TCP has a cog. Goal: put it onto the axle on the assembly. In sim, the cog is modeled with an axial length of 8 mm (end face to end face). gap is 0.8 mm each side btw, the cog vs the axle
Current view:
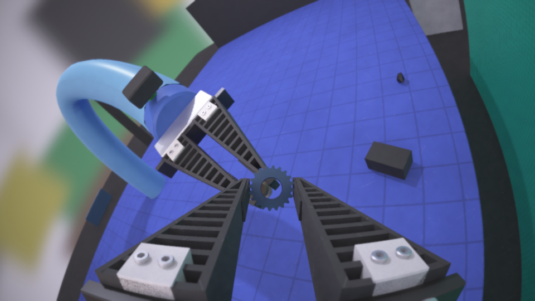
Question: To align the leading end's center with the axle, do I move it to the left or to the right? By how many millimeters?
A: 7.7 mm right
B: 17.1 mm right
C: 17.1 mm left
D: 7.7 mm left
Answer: D

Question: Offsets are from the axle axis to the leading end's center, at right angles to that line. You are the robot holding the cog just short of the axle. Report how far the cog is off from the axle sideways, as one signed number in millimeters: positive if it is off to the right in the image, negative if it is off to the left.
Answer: +7.7 mm

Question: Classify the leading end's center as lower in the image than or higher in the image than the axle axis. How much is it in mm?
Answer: higher, 0.6 mm

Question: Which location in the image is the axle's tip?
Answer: (260, 189)

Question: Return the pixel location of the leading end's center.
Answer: (271, 188)

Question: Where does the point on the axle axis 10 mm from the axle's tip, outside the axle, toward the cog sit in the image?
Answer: (259, 188)

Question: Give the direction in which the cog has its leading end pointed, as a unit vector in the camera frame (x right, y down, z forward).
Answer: [0.00, 0.17, 0.99]

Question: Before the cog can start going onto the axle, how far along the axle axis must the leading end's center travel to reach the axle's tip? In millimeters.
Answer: Can't tell exactly when looking along the axis: probably 0 to 14 mm. A look from the side would settle it.

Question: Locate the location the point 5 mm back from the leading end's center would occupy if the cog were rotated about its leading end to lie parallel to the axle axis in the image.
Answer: (271, 188)

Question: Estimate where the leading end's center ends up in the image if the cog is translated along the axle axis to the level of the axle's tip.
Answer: (271, 188)
